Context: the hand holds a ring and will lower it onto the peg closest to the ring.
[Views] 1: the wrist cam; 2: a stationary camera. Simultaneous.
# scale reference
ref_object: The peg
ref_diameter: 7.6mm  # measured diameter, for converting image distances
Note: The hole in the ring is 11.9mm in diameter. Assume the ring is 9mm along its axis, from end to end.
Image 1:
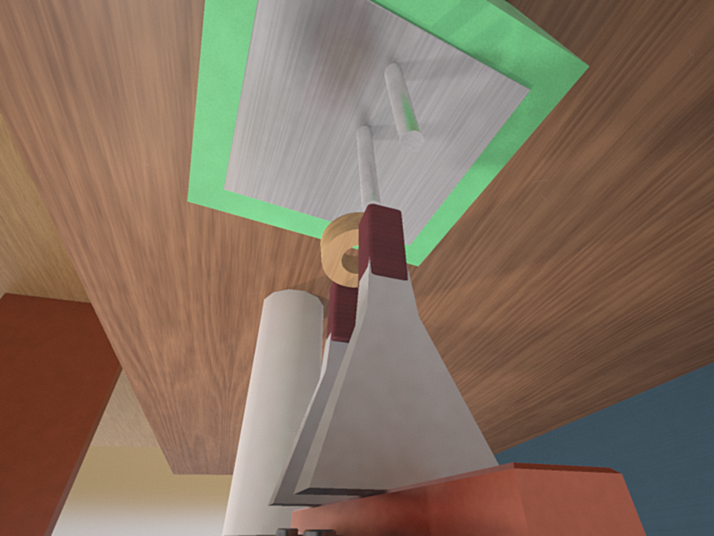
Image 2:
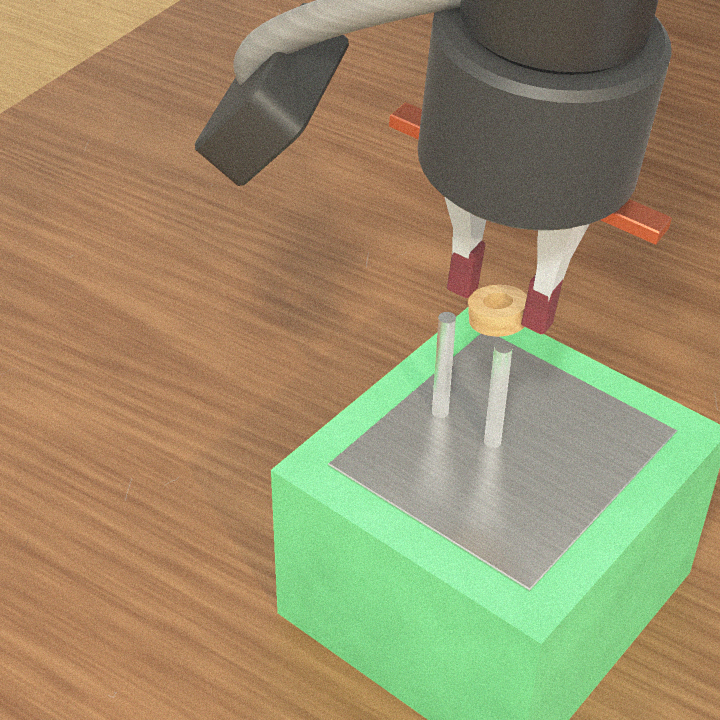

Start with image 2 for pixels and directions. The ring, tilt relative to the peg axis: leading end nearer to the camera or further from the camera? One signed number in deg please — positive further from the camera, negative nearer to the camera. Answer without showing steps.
-6
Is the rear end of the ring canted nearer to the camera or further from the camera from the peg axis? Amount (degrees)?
6 degrees further
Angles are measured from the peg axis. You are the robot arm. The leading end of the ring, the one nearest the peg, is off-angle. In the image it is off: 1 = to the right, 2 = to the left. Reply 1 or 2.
1
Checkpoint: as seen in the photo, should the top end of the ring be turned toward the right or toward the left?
right
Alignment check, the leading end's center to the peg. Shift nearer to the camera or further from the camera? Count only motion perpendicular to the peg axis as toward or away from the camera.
further
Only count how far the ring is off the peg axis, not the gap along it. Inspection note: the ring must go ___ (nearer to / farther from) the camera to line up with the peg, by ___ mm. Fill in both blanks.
Farther from, 6 mm
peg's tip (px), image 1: x=372, y=208
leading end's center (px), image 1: x=356, y=242
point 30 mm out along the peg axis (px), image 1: x=378, y=269
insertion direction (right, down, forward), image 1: [-0.04, -0.76, 0.65]
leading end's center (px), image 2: x=498, y=319
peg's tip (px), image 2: x=503, y=347
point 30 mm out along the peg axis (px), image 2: x=509, y=291
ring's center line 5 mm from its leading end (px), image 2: x=498, y=309
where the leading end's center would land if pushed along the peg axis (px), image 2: x=494, y=356
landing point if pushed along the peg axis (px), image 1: x=354, y=204
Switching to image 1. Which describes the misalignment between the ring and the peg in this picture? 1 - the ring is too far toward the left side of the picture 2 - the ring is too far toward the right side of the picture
1
